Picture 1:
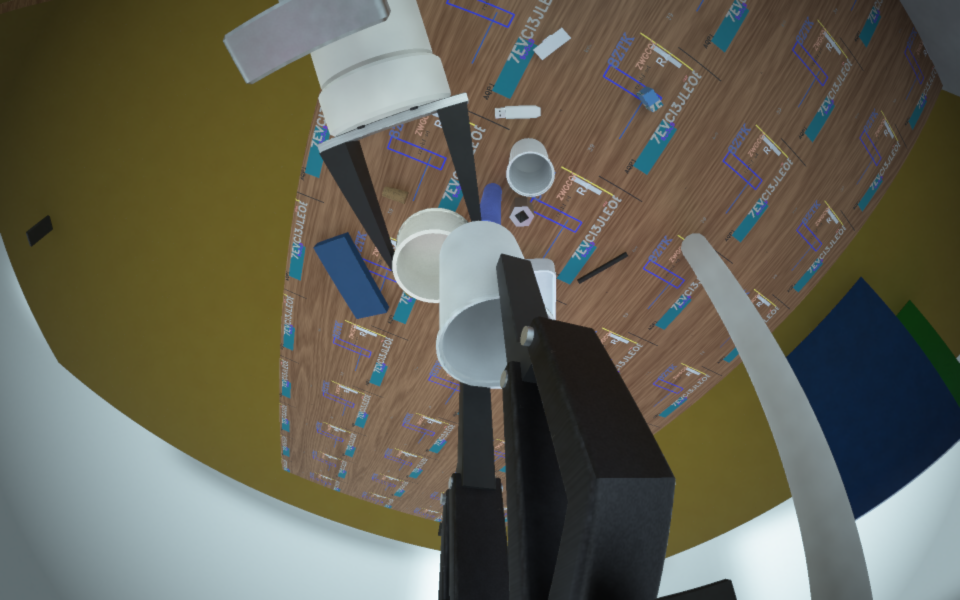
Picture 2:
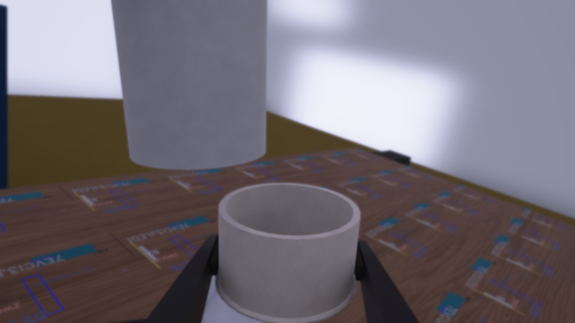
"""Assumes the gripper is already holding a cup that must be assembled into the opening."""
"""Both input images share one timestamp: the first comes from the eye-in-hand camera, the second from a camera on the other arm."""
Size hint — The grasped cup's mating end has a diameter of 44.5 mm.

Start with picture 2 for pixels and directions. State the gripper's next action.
Swing the cup's back end 2° right, pivoting on its tip. Move the cup 32.6 mm right and 8.6 mm away from the camera. Then guide it straight in.
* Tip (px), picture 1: [479, 257]
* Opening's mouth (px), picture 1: [434, 268]
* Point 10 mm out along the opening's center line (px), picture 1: [434, 276]
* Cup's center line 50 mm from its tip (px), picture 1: [491, 312]
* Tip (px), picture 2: [200, 151]
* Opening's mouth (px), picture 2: [289, 206]
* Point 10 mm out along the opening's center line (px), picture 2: [290, 181]
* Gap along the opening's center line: 23.4 mm
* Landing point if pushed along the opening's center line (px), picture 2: [201, 214]
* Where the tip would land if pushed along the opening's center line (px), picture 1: [477, 238]
